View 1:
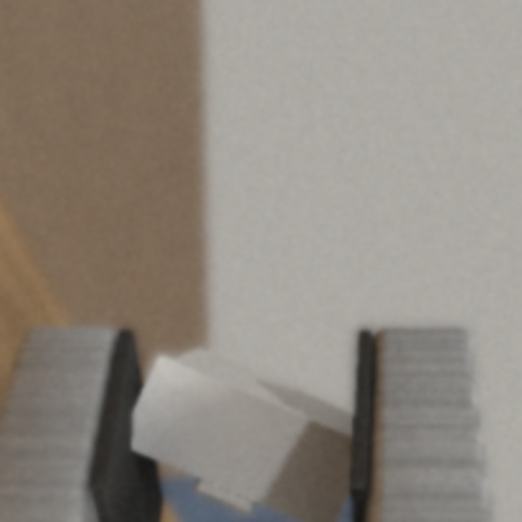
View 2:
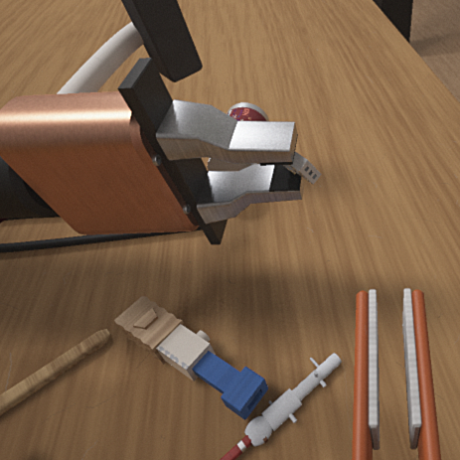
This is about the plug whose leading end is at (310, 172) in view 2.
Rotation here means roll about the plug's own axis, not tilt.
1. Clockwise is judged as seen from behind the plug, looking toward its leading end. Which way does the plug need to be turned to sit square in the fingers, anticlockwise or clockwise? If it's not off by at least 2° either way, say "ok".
anticlockwise

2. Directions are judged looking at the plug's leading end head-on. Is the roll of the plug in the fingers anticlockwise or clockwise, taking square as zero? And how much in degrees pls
23.1° anticlockwise

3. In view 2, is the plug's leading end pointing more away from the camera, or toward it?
toward

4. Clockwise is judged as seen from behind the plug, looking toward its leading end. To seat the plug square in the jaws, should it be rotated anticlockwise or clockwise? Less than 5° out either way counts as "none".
anticlockwise
